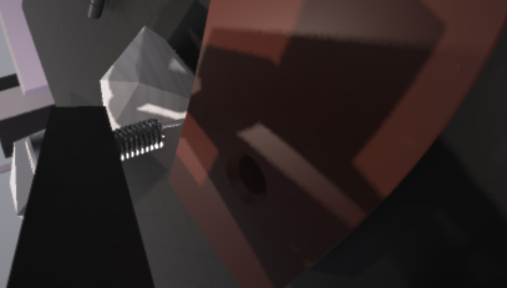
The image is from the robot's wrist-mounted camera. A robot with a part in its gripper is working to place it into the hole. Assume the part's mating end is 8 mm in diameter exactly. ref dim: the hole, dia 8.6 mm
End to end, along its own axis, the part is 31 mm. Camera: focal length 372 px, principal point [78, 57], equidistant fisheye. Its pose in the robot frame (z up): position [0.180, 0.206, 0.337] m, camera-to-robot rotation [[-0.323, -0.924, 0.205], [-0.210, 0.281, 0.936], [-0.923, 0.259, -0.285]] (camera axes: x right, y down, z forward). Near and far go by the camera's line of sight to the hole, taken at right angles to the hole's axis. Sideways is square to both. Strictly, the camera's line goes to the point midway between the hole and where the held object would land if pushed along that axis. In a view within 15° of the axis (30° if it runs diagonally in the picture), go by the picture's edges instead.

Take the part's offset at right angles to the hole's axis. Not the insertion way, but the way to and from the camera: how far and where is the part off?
20.4 mm too far from the camera
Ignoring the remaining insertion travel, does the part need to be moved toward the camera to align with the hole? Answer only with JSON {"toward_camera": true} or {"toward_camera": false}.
{"toward_camera": true}
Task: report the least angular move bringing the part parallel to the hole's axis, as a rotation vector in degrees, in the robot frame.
[2, -3, 0]
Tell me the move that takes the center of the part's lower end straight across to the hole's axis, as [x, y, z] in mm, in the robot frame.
[-14.3, -23.0, 0.0]
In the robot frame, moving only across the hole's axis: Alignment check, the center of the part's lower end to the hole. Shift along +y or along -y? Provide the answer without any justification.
-y
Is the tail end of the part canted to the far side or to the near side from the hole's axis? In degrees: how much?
Far side, 2 deg
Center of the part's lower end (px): [157, 131]
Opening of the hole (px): [245, 179]
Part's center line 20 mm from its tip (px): [81, 155]
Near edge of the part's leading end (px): [163, 128]
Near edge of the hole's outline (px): [257, 175]
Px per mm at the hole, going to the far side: 2.8
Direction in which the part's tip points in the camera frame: [0.95, -0.22, 0.24]
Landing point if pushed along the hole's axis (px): [171, 126]
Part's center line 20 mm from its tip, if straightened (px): [83, 159]
